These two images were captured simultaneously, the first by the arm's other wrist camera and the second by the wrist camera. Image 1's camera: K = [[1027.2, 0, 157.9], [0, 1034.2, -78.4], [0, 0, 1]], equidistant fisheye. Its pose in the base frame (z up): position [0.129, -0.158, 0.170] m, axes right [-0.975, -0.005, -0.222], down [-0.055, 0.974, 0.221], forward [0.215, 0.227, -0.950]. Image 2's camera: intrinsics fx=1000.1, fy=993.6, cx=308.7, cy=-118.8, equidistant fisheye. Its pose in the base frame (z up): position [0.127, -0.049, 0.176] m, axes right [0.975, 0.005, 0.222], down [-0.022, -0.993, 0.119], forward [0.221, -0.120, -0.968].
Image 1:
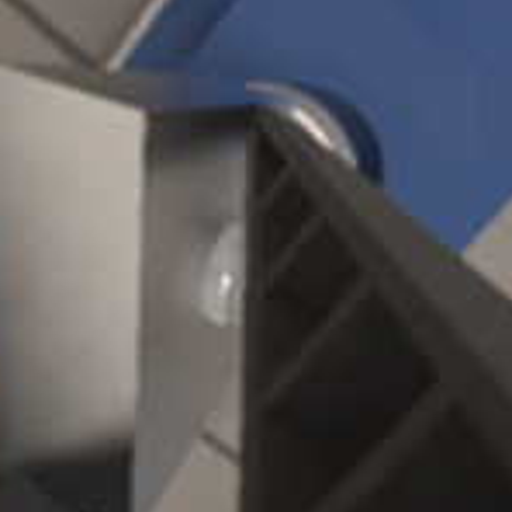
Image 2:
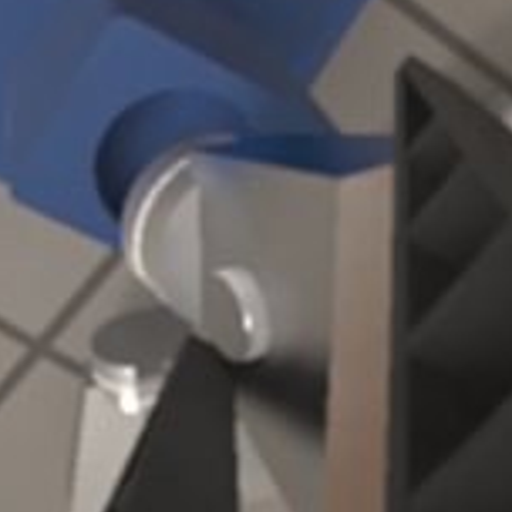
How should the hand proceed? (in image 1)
Swing the gripped fitting's back end 18° right and 7° to the near side, pivoting on its leading end. Turn it 32° clockwise, as seen from its back end. Shift the gripped fitting 1.7 mm right and 2.5 mm to the far side. Then slide it straight in.
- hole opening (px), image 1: x=293, y=167
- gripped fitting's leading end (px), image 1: x=277, y=170
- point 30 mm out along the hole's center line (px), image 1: x=242, y=287
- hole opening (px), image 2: x=179, y=167
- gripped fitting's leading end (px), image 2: x=197, y=213
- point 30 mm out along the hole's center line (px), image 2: x=229, y=288
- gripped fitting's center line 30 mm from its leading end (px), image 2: x=345, y=323
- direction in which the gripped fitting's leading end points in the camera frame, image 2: [-0.58, -0.13, 0.80]
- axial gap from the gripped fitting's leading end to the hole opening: 7.6 mm
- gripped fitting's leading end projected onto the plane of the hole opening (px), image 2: x=186, y=186
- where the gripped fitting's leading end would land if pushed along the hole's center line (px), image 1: x=288, y=145
